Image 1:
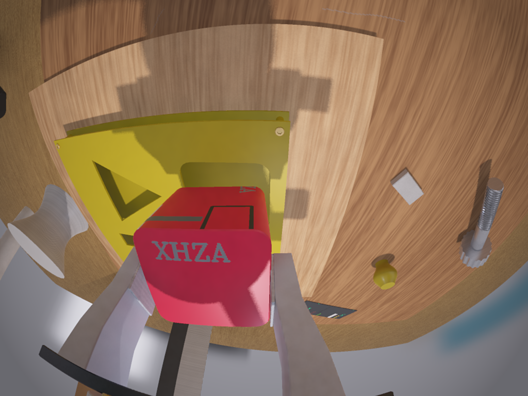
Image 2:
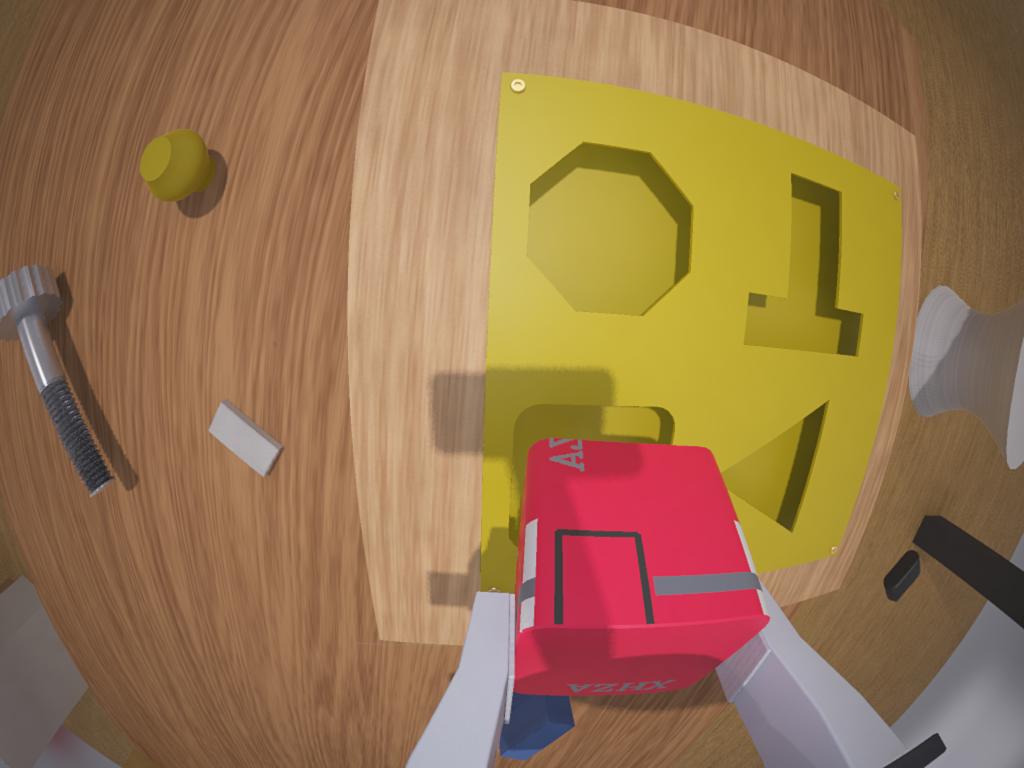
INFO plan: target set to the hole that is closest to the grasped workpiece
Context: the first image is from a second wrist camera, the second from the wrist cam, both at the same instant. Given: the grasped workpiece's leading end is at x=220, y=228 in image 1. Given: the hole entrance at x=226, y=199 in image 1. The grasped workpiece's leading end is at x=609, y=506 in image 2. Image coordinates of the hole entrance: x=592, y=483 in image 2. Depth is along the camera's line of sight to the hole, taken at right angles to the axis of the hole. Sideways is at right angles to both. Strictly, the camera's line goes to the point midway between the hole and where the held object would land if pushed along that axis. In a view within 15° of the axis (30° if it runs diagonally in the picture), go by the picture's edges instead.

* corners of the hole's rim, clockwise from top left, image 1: x=177, y=162, x=270, y=163, x=269, y=230, x=195, y=225
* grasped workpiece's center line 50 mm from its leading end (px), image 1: x=205, y=282
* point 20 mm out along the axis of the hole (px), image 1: x=220, y=220
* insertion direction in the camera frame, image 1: [0.07, -0.65, 0.76]
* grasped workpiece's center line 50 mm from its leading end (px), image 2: x=625, y=658
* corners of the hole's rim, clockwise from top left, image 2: x=515, y=403, x=678, y=406, x=651, y=544, x=507, y=550
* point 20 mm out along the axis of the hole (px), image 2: x=606, y=510
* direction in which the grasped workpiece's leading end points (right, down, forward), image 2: [0.06, -0.56, 0.83]
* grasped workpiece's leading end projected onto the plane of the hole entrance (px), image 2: x=592, y=474
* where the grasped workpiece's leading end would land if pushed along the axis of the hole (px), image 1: x=227, y=203
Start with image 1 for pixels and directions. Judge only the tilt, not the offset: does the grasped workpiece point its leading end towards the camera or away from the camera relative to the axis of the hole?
away
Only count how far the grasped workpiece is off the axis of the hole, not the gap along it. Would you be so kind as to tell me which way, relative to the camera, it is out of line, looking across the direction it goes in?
Away from the camera
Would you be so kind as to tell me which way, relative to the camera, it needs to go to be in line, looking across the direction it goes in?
Toward the camera
